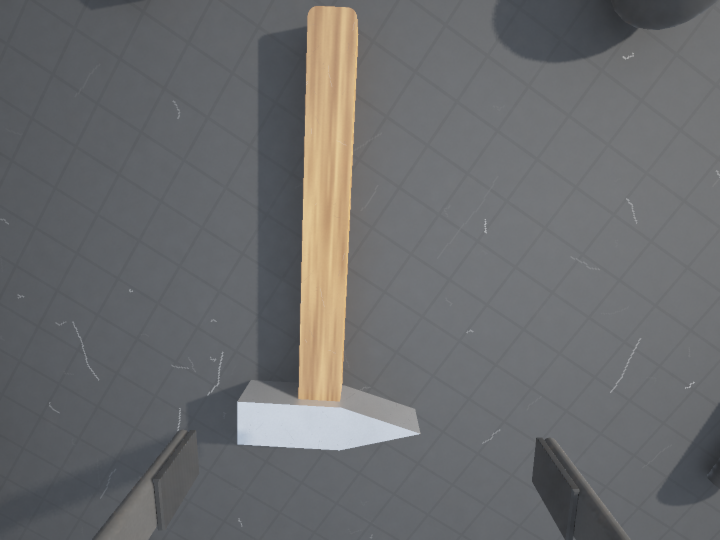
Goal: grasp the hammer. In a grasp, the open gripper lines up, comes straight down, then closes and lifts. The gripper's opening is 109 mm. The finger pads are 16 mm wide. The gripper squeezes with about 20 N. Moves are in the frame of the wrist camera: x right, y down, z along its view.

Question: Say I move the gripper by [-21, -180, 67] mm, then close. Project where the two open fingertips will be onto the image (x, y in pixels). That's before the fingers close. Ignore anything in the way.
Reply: [210, 27] and [431, 28]

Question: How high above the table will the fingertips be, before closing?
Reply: 5 mm

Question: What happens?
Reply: It swings in the fingers, since they grip too far from its center of mass.
